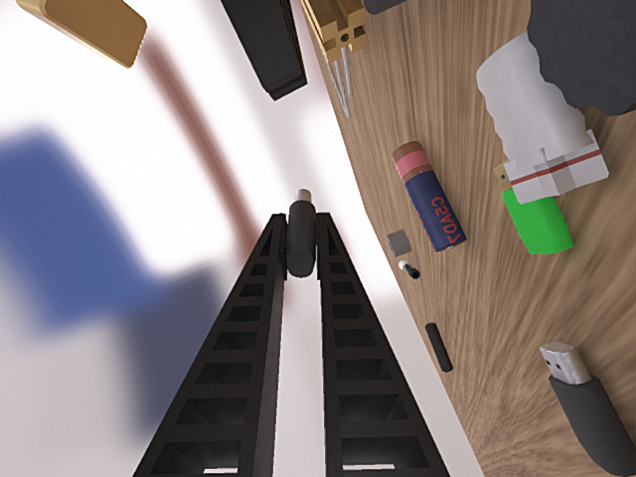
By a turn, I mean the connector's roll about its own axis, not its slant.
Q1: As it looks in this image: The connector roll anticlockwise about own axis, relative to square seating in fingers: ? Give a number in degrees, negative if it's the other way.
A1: 0
